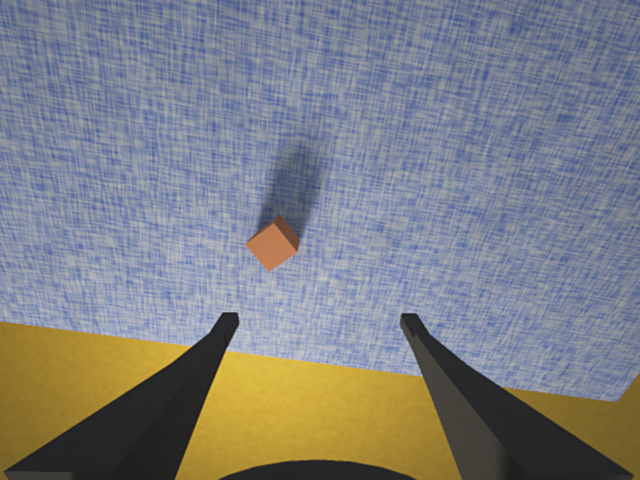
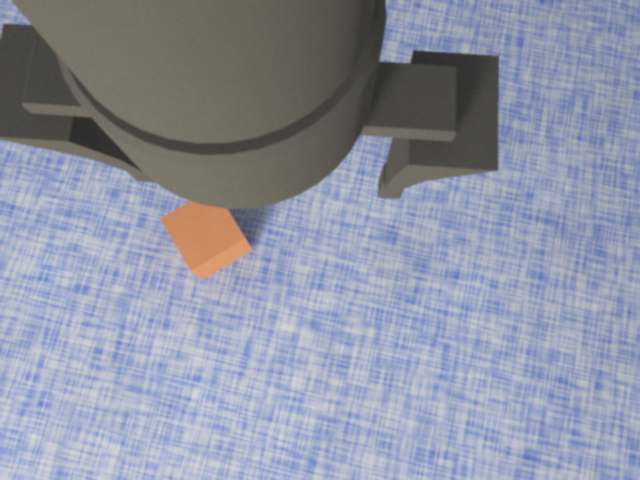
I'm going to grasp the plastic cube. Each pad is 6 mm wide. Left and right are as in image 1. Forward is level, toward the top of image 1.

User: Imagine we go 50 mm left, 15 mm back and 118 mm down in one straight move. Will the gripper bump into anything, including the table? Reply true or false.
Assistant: false
